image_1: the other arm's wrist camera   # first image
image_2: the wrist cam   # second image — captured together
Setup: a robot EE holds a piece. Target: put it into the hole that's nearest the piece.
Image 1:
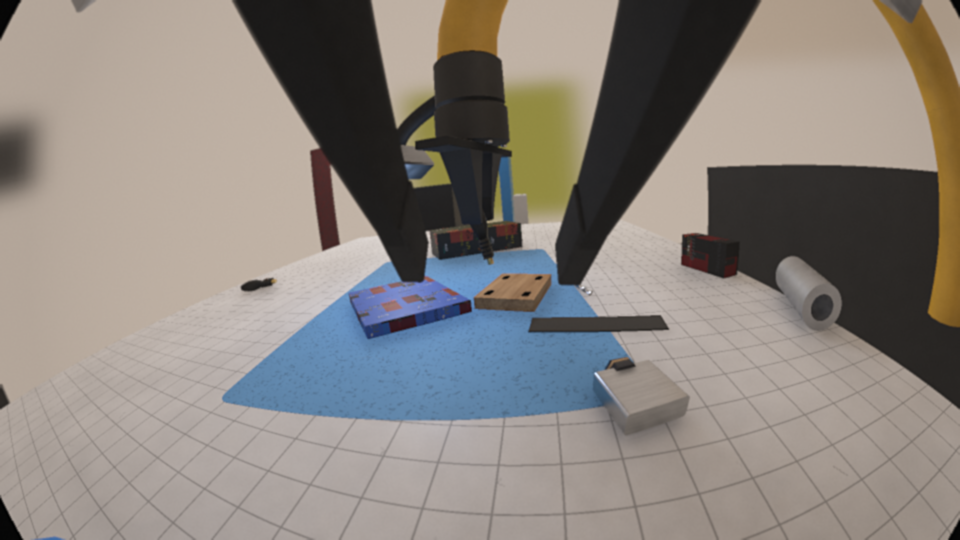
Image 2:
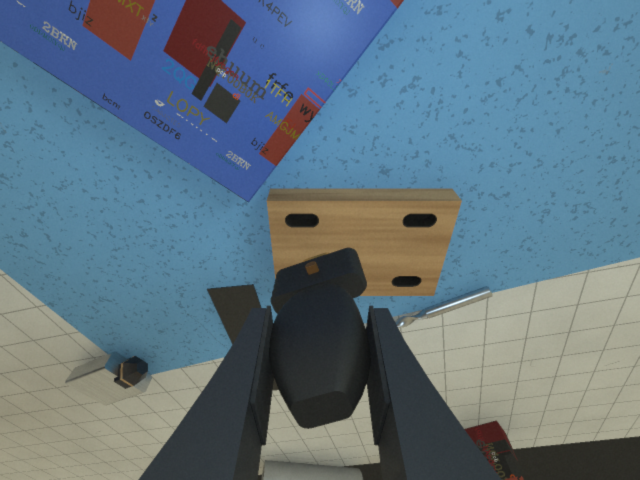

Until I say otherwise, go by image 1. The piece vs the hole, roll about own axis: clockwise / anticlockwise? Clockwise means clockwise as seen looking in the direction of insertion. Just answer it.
Anticlockwise

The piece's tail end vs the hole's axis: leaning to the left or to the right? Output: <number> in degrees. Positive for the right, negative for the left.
-12.1

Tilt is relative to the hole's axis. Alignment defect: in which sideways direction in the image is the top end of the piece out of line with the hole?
Left

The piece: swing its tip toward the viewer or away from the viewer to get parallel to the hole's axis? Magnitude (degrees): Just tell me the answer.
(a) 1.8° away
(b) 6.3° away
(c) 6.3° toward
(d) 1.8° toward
b

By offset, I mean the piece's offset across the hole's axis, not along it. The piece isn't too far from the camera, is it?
Yes, it is.

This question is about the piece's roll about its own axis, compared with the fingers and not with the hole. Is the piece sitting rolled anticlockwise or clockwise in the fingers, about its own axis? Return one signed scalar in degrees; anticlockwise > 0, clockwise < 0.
+19.5
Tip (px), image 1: [491, 263]
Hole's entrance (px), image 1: [489, 292]
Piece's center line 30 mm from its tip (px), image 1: [480, 227]
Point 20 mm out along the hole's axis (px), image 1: [486, 268]
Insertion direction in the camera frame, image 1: [0.09, 0.97, 0.24]
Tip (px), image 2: [317, 261]
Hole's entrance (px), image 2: [302, 220]
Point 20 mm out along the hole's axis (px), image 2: [299, 253]
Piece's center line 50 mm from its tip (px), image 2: [321, 390]
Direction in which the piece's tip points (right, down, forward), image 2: [-0.02, -0.37, 0.93]
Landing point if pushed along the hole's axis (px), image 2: [317, 224]
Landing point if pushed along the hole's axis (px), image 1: [493, 290]

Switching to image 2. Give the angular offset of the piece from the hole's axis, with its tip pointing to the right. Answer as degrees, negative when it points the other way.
-0.4

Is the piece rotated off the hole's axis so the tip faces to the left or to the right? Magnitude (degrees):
Left, 0.4°
